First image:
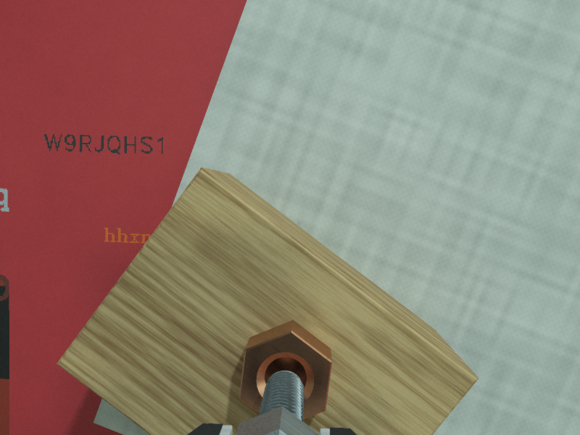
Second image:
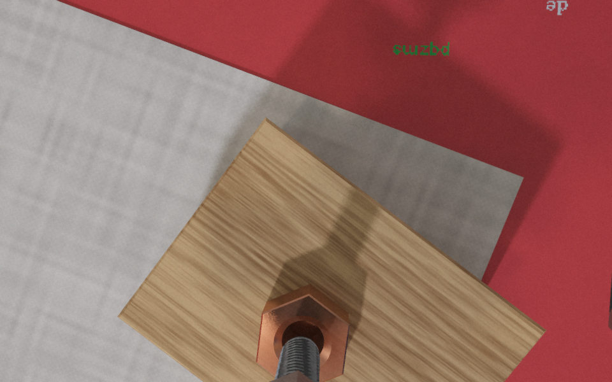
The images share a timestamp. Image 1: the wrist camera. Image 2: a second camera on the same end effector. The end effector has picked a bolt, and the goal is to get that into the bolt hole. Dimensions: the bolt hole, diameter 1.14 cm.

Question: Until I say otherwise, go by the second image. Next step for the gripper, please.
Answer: It's lined up and straight, so push it straight in.
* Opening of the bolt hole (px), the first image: [285, 380]
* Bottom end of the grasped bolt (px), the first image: [284, 388]
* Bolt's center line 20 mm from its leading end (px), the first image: [279, 427]
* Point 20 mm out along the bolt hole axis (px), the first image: [280, 415]
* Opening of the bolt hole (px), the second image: [302, 344]
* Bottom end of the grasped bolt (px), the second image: [300, 354]
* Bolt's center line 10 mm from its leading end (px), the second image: [298, 371]
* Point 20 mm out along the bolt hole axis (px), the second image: [298, 377]
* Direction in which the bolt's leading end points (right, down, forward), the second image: [0.04, -0.06, 1.00]
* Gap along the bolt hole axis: 6.1 mm
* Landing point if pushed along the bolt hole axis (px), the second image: [301, 345]
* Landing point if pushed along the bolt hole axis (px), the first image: [286, 379]
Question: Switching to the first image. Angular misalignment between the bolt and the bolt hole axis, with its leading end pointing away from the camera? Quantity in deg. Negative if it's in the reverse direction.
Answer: 0
